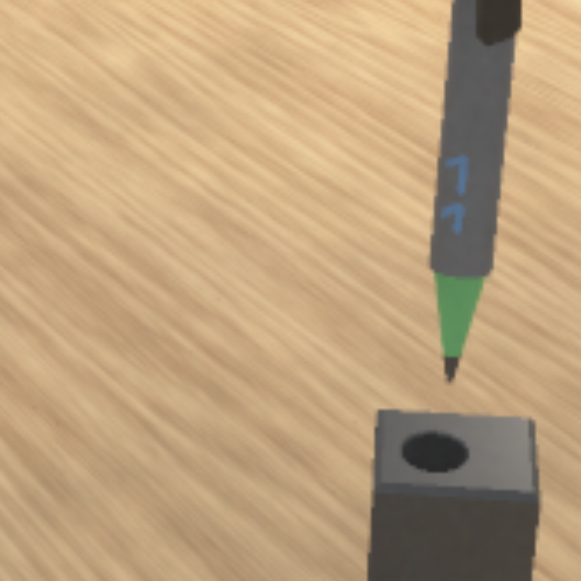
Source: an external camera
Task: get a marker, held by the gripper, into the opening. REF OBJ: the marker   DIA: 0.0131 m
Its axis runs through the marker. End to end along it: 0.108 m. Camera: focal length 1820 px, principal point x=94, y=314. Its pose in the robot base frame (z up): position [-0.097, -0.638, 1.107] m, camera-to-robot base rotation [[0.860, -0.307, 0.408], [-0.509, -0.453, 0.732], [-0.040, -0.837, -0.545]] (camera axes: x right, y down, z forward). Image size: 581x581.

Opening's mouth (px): x=434, y=451
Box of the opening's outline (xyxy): [402, 432, 466, 471]
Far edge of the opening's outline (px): x=436, y=432
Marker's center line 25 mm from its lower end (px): x=460, y=270
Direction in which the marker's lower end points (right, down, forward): [-0.03, 0.94, 0.33]
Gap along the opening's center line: 21 mm
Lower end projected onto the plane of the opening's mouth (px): x=443, y=458
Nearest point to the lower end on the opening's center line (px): x=440, y=375
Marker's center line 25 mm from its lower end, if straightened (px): x=457, y=282
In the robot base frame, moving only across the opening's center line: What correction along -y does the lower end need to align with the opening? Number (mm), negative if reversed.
-3
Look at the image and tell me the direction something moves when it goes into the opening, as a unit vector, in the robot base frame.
[0.00, 0.00, -1.00]
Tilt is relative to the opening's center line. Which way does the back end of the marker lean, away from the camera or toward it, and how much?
Away from the camera, 14.3 degrees.
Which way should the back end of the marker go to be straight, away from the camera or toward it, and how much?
Toward the camera, 14.3 degrees.
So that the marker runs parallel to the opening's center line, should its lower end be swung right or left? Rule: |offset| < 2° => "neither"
neither
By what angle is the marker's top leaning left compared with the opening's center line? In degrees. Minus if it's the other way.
-0.8
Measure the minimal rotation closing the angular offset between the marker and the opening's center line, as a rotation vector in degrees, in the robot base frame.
[10, -10, 0]
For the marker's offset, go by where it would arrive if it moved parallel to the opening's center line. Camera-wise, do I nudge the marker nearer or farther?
farther
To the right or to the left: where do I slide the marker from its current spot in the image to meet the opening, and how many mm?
To the left, 2 mm
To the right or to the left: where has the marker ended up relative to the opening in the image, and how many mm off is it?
To the right, 2 mm
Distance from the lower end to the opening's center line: 3 mm
